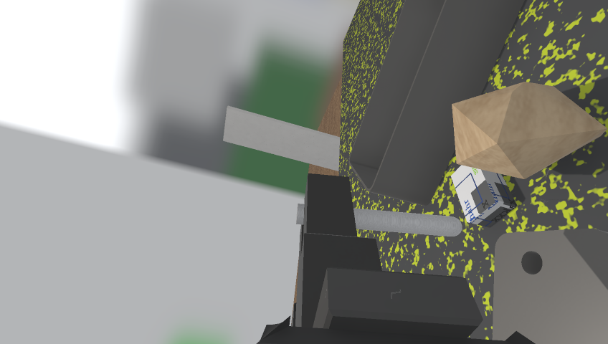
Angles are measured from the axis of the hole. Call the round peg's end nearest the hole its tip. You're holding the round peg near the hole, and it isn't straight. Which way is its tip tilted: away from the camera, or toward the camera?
toward
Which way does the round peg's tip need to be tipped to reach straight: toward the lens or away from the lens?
Away from the lens, by 8°.
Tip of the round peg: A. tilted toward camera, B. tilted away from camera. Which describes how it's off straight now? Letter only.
A
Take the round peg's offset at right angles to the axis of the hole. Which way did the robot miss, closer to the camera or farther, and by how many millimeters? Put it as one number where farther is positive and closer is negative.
-3.1 mm
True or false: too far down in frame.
False
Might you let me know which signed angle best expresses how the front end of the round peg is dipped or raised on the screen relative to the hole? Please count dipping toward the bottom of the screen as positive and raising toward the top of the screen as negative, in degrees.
-9°
